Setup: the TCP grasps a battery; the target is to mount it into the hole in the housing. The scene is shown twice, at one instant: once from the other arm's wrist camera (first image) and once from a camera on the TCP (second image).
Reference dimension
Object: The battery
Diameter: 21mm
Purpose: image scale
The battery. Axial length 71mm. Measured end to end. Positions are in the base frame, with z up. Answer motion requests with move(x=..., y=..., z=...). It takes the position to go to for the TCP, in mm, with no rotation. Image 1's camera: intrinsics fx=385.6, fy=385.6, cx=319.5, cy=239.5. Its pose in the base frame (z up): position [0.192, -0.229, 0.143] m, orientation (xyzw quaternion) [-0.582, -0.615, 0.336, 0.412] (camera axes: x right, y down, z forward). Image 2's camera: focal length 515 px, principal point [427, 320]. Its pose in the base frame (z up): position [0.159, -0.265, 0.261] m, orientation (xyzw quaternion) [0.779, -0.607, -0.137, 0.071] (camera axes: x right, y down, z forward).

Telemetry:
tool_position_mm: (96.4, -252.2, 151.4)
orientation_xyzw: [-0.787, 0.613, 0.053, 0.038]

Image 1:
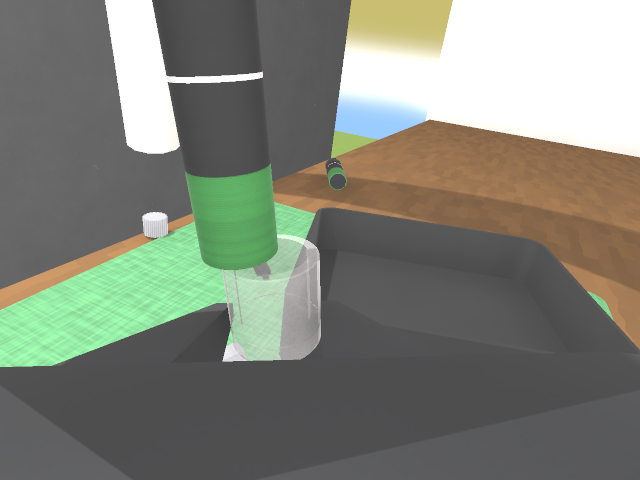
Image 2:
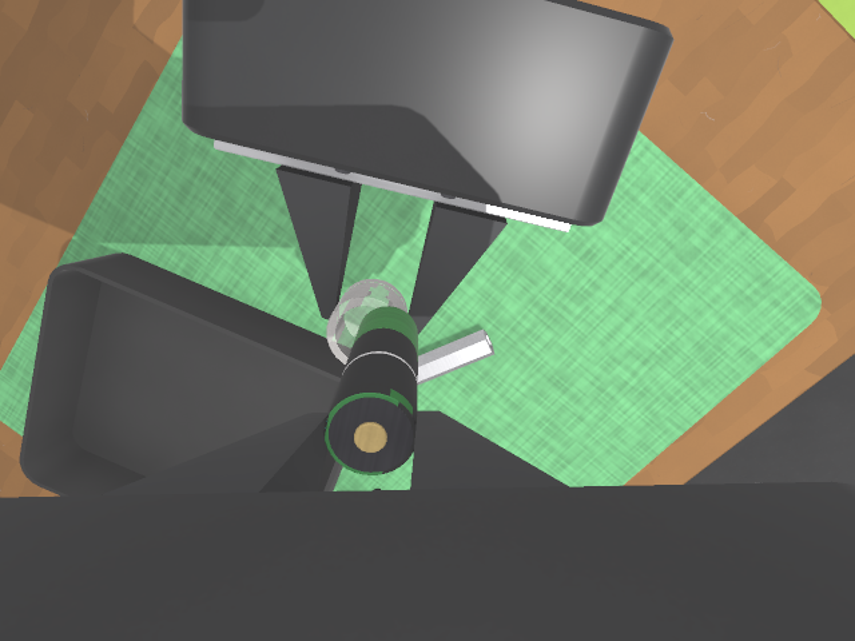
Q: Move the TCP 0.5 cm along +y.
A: move(x=96.4, y=-247.2, z=151.4)
